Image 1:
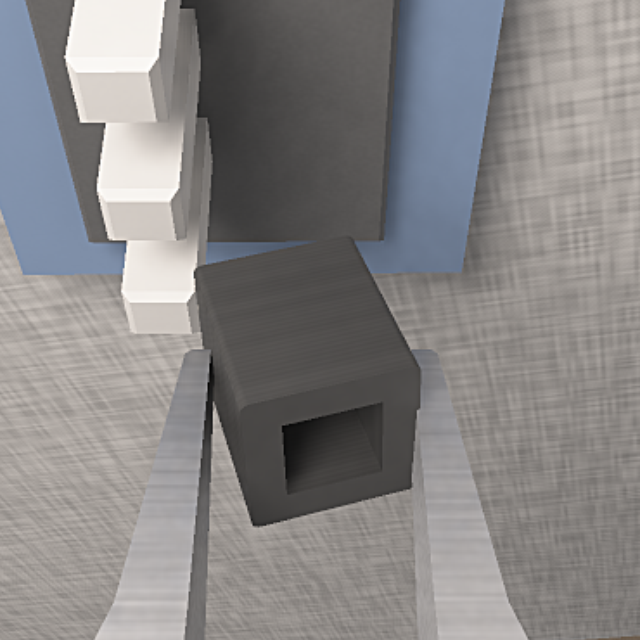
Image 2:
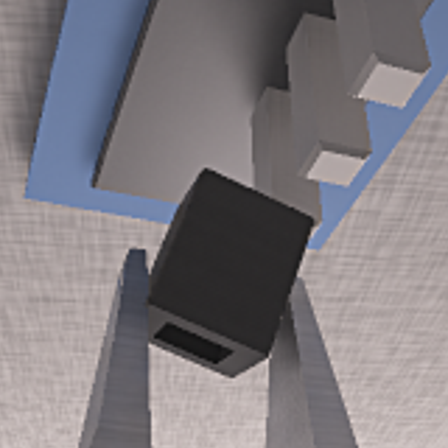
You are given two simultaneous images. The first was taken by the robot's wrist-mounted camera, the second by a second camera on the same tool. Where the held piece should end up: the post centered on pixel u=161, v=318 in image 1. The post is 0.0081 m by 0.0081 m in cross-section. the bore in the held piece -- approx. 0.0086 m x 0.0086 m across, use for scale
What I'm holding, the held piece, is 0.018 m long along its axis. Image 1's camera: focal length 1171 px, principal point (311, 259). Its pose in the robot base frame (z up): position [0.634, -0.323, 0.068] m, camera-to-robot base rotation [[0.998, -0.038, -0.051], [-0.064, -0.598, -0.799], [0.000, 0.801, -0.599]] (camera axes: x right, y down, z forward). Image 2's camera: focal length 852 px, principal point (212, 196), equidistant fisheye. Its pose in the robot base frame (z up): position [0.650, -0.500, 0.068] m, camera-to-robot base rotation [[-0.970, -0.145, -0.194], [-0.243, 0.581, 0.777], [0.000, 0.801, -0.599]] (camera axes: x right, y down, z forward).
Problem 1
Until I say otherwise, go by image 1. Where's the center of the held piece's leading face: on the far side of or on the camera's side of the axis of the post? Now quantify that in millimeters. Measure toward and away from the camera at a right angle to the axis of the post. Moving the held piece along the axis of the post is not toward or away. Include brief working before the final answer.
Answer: Image 1: leading end at (277, 310), post at (161, 318)
Image 2: leading end at (243, 213), post at (389, 85)
Let g be the gap along the axis, d the offset away from image 1's camera, and s the offset to the right in image 1
s ≈ 11.9 mm
In image 1 it looks -1.7 mm out along the axis: 0.83 g + 0.55 d - 0.03 s = -1.7
In image 2 it looks 12.5 mm out along the axis: 0.73 g - 0.53 d - 0.44 s = 12.5
Solving: g = 10.7 mm, d = -18.7 mm
Answer: 18.7 mm to the camera's side
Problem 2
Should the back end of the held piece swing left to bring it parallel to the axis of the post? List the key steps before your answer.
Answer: Leading end at (277, 310)
10 mm back along its center line: (306, 381)
If it were straight, that would be at (275, 402)
The difference has a component of 28.0 px right
At about 11.11 px/mm, that's 28.0 / 11.11 = 2.5 mm
Its back end leans asin(2.5 / 10) = 14° that way, so its leading end points left
Answer: yes
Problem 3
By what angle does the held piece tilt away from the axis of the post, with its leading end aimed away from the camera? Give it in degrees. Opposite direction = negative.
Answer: 16
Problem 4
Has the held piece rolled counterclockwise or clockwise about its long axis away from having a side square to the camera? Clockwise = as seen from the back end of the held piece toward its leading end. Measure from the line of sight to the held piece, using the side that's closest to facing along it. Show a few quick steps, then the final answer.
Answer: Across its leading end, its midline runs from (200, 327) to (353, 294)
Square to the camera, that would run from (203, 340) to (350, 280)
So it's rolled about 13° clockwise
Answer: clockwise
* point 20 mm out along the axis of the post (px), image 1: (146, 480)
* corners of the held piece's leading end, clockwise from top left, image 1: (192, 265), (352, 232), (354, 351), (207, 384)
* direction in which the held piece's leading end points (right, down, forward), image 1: [-0.28, -0.60, 0.75]
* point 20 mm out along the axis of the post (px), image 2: (413, 215)
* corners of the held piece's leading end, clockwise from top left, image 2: (204, 165), (317, 218), (276, 255), (175, 209)
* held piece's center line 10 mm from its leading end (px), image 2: (216, 282)
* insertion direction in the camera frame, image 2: [0.00, -0.80, 0.60]
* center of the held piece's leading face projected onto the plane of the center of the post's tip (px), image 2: (241, 148)
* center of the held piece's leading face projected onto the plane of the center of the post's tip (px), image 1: (279, 222)
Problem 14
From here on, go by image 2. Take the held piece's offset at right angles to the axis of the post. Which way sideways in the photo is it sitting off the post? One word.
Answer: left
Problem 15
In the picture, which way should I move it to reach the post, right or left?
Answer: right
